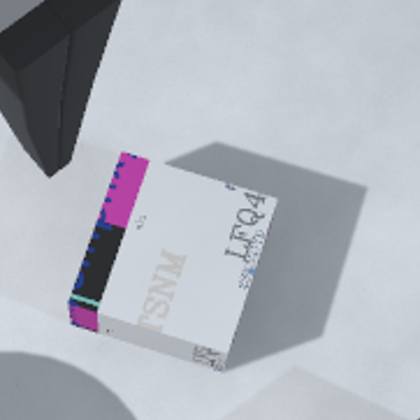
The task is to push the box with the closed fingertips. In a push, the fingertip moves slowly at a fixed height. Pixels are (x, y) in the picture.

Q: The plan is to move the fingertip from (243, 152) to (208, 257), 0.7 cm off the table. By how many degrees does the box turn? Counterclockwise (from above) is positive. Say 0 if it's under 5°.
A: -25
